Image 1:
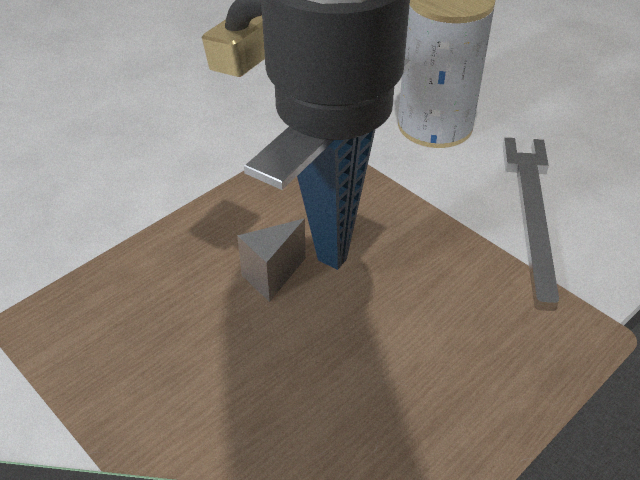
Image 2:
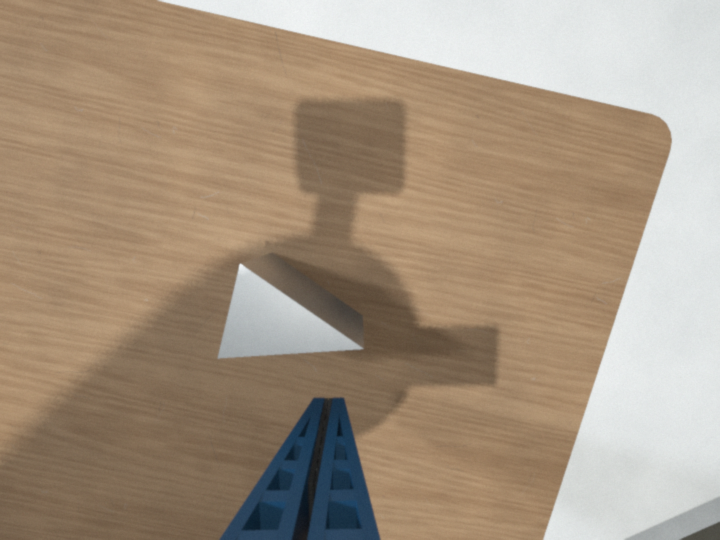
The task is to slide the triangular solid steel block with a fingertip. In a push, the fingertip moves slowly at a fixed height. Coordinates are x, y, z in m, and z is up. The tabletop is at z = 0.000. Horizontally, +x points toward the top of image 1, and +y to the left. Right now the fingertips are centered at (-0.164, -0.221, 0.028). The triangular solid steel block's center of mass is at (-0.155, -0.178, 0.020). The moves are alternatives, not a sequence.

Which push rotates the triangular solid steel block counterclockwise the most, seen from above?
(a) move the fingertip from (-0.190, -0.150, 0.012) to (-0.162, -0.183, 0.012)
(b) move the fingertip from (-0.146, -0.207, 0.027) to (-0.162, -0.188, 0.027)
(a)

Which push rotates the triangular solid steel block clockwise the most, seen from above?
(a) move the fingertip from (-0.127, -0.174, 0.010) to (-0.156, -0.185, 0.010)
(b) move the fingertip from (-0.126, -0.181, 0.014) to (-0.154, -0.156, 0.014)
(a)

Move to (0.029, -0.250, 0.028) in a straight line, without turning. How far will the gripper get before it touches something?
All the way
